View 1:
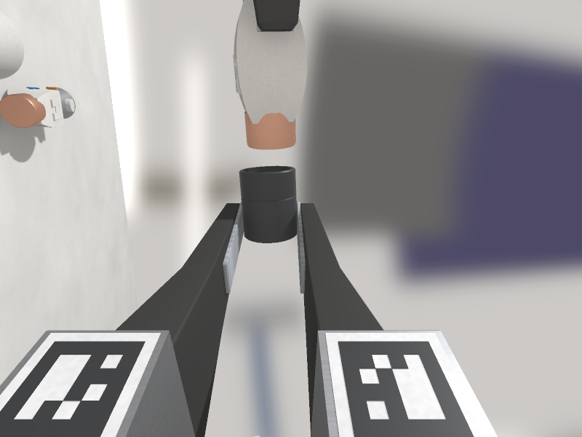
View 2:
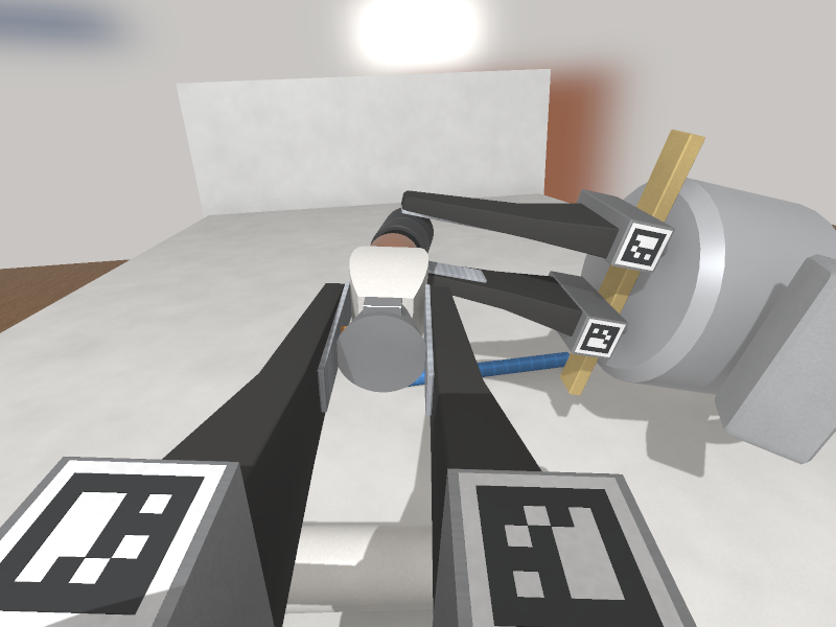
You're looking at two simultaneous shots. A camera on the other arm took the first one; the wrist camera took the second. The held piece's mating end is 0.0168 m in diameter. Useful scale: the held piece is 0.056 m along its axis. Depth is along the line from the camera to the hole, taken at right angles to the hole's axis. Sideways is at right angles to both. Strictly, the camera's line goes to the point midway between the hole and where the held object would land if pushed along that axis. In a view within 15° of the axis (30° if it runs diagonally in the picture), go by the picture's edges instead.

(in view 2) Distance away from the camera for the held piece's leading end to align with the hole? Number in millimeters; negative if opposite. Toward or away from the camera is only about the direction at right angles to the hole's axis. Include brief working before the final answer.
View 2: tip at [393, 256], hole at [397, 253]
View 1: tip at [271, 144], hole at [267, 169]
Let g be the gap along the axis, d the offset away from view 2's camera, and s the offset to the right in view 2
s ≈ -0.7 mm
In view 2 it looks 1.5 mm out along the axis: 0.4 g + 0.92 d + 0.01 s = 1.5
In view 1 it looks 8.1 mm out along the axis: 0.99 g + 0.04 d - 0.11 s = 8.1
Solving: g = 8.2 mm, d = -1.9 mm
=> 1.9

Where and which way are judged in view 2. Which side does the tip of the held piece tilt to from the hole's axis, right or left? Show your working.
Tip at [393, 256]
50 mm back along its center line: [383, 340]
If it were straight, that would be at [353, 335]
The difference has a component of 29.0 px right
At about 4.36 px/mm, that's 29.0 / 4.36 = 6.7 mm
Its rear end leans asin(6.7 / 50) = 8° that way, so its tip points left
=> Left
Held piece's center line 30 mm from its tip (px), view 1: [266, 45]
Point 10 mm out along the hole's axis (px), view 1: [265, 139]
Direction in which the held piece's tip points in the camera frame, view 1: [0.03, 0.92, 0.40]
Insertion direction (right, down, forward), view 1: [0.04, 0.96, 0.27]
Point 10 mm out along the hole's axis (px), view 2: [392, 264]
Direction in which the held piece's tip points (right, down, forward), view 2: [0.01, -0.49, 0.87]
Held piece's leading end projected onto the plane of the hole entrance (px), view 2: [398, 248]
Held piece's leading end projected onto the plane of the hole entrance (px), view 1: [272, 168]
